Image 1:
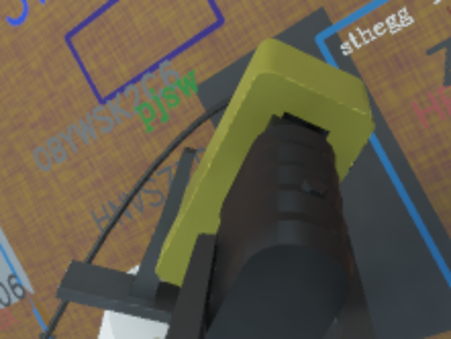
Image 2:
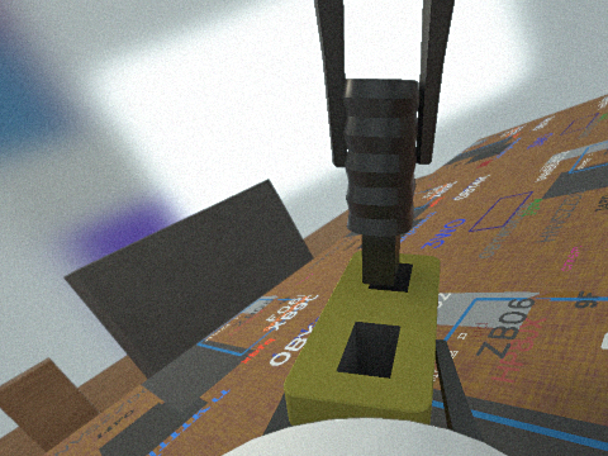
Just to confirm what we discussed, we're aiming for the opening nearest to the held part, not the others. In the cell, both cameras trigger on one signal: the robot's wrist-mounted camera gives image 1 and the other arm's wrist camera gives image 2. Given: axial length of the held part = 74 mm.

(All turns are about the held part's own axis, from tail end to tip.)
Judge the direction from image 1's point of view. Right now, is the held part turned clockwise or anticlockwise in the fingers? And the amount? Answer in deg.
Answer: Clockwise, 24°

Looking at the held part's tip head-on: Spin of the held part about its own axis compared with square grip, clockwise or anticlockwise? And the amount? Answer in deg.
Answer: Anticlockwise, 24°
